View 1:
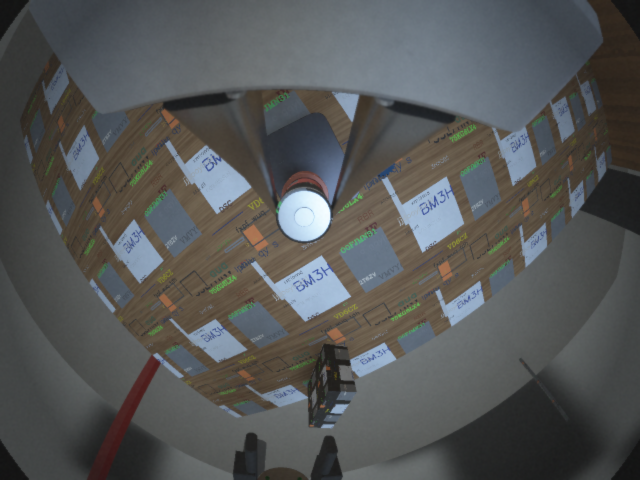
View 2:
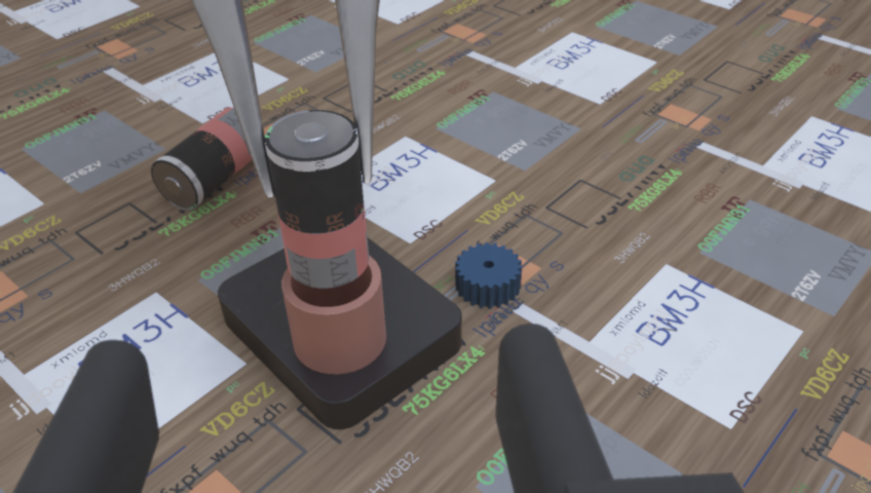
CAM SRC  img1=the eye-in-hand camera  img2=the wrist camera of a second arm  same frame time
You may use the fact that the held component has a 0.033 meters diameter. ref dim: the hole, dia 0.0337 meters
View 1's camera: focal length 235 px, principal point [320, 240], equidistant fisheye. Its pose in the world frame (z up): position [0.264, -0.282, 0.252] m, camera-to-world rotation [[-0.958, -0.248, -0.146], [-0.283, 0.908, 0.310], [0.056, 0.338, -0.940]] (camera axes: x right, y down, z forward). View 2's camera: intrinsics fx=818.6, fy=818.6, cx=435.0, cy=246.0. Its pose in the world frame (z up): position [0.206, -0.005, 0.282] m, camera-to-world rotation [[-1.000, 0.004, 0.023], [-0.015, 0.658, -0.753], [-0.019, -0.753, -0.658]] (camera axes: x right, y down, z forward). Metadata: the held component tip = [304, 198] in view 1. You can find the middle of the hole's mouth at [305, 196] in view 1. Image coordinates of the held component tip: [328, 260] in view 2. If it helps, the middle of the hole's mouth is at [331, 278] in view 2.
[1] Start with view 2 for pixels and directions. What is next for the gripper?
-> It's lined up and straight, so guide it straight in.
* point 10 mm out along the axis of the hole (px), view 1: [304, 198]
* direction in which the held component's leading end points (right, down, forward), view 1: [-0.06, -0.34, 0.94]
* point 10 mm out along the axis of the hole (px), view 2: [329, 260]
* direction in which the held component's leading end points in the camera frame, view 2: [0.01, 0.75, 0.66]
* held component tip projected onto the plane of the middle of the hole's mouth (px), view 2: [330, 278]
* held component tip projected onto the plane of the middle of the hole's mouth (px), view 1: [304, 196]
